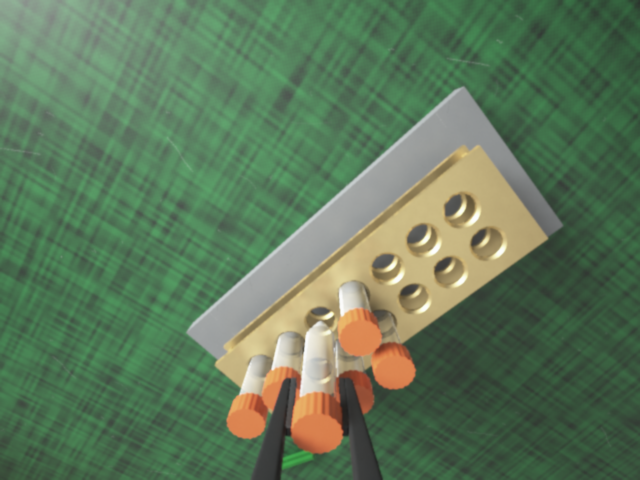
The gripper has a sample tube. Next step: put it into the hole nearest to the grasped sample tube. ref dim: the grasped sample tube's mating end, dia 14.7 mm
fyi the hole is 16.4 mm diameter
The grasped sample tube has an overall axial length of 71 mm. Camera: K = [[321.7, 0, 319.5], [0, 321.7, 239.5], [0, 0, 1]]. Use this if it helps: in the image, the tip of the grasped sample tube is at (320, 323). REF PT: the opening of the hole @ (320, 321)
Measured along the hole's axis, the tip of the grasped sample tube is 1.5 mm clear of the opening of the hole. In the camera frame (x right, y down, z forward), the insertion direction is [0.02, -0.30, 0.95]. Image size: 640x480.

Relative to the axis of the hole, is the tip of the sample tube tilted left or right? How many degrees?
0°
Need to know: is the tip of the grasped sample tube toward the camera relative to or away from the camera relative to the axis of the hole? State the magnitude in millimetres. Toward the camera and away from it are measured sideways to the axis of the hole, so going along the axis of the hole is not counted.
1 mm away
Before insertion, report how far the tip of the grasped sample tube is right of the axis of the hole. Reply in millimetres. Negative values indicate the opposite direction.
0
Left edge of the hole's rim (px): (306, 320)
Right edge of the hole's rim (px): (335, 321)
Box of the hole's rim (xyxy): [306, 308, 335, 333]
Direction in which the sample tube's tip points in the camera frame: [0.02, -0.30, 0.95]
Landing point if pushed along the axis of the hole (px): (320, 322)
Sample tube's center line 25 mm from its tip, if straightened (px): (320, 351)
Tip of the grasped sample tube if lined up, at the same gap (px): (320, 322)
